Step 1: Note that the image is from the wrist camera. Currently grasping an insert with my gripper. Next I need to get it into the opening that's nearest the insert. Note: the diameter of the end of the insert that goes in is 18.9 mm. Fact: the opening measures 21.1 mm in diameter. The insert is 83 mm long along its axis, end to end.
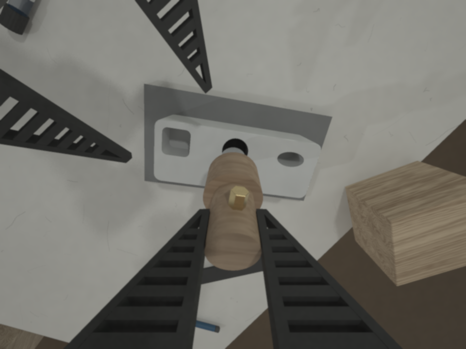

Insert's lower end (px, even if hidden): [232, 158]
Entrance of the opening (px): [235, 151]
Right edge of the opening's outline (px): [248, 148]
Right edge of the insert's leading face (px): [244, 156]
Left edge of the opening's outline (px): [222, 153]
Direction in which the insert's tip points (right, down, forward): [0.00, -0.50, 0.86]

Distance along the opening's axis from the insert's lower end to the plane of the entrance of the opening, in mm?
Unclear from this far: roughly 0 to 15 mm. A closer look would help.
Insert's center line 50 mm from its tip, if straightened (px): [237, 188]
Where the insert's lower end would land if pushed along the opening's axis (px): [232, 154]
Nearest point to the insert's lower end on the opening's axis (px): [235, 155]

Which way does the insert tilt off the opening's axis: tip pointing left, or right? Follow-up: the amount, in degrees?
Right, 4.0°

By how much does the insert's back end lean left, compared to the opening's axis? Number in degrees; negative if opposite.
+4.0

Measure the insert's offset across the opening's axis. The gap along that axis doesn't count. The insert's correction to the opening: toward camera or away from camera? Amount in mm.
Toward camera, 2.4 mm.

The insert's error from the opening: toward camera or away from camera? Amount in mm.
Away from camera, 2.4 mm.

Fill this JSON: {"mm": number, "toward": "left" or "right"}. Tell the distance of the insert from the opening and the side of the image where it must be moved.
{"mm": 2.7, "toward": "right"}

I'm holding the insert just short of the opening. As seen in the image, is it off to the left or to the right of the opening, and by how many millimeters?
To the left, 2.7 mm

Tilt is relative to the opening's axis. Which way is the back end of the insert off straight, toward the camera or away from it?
Away from the camera, by 7.6°.

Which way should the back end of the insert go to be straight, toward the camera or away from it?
Toward the camera, by 7.6°.
